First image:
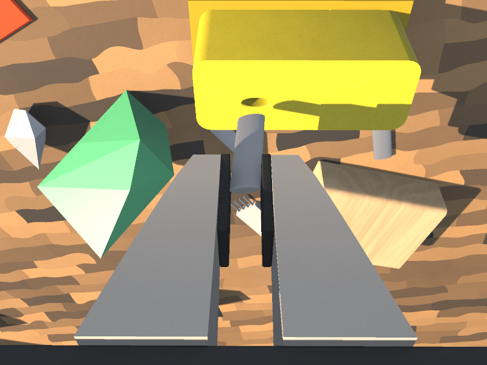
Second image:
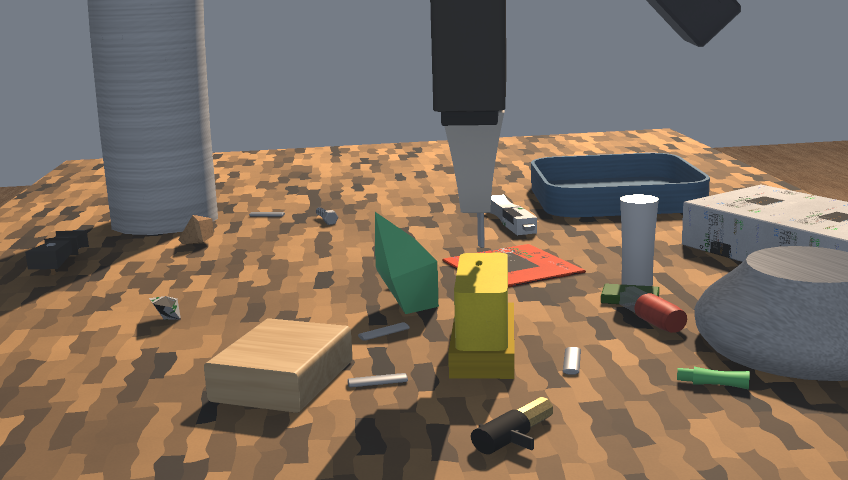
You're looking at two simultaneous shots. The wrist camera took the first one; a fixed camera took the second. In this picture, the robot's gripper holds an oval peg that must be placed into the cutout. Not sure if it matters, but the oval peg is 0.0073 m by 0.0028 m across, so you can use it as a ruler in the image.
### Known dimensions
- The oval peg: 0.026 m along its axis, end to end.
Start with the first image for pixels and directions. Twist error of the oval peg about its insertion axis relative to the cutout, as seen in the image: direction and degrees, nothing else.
counterclockwise 14°

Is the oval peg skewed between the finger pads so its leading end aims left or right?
Right

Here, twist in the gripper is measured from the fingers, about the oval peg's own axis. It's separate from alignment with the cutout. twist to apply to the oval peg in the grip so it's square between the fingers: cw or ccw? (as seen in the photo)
cw

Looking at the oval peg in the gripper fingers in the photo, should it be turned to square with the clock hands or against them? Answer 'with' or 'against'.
with

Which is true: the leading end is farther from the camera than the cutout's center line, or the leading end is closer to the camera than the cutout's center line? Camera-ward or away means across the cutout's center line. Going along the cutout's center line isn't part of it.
Closer

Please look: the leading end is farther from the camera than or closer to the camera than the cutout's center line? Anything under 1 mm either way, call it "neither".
Closer

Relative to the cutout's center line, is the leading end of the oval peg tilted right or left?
Right
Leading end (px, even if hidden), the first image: [251, 117]
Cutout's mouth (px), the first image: [255, 103]
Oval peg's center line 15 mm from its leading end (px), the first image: [247, 156]
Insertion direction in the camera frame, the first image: [0.00, -0.73, 0.69]
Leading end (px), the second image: [481, 246]
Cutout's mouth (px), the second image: [478, 263]
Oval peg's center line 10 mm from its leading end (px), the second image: [480, 225]
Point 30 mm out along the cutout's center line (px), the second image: [477, 201]
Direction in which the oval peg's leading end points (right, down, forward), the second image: [0.03, 0.98, 0.22]
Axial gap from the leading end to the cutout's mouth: 7.8 mm
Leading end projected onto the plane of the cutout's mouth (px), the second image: [481, 262]
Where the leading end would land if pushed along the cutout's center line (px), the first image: [251, 99]
